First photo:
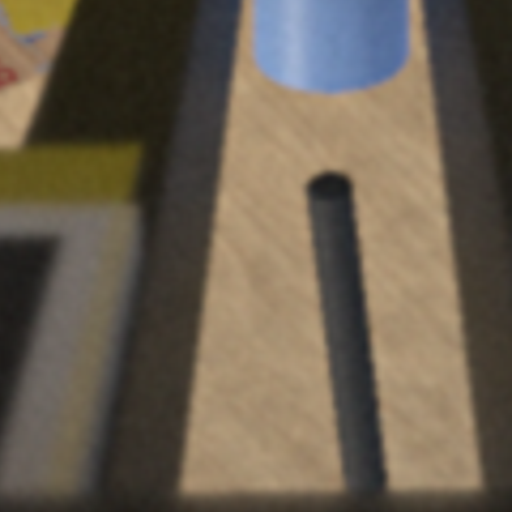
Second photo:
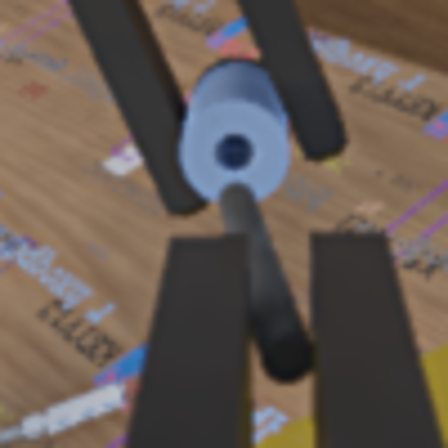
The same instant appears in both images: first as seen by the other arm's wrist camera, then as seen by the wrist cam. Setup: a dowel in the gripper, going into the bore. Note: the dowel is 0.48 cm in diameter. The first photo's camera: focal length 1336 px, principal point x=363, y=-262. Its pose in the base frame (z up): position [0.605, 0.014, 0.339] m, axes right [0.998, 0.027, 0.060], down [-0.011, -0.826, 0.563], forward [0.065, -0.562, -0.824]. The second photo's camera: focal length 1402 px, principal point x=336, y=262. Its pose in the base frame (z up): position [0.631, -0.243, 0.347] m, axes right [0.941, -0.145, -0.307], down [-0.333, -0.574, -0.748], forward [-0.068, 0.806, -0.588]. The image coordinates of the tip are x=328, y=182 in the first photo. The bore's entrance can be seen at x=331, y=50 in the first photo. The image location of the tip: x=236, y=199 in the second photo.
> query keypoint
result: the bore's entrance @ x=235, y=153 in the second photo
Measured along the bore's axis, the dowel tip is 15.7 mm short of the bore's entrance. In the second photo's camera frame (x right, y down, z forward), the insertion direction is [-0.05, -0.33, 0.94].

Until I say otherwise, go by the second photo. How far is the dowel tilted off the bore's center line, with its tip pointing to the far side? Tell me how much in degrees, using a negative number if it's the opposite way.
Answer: +4
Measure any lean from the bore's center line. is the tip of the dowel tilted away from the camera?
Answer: yes
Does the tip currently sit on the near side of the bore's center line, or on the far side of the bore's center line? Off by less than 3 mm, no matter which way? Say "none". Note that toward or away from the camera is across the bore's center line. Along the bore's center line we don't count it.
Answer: none
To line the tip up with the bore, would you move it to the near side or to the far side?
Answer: near side
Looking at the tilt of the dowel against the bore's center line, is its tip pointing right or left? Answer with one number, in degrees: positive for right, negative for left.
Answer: -5
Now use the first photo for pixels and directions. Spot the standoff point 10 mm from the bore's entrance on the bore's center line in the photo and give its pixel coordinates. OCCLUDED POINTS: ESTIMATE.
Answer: x=331, y=142
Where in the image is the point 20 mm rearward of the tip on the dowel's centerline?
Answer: x=349, y=350
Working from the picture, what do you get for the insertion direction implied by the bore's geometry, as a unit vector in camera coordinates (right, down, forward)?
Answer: [0.01, -0.96, -0.29]
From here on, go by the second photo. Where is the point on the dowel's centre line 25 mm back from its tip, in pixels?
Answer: x=253, y=252
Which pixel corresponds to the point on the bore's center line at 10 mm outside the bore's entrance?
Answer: x=233, y=173
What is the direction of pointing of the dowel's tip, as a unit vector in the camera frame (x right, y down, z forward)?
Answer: [-0.14, -0.27, 0.95]
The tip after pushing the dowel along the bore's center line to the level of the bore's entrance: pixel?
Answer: x=238, y=166
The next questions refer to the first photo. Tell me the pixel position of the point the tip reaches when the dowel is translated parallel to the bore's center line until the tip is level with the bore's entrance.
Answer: x=328, y=40
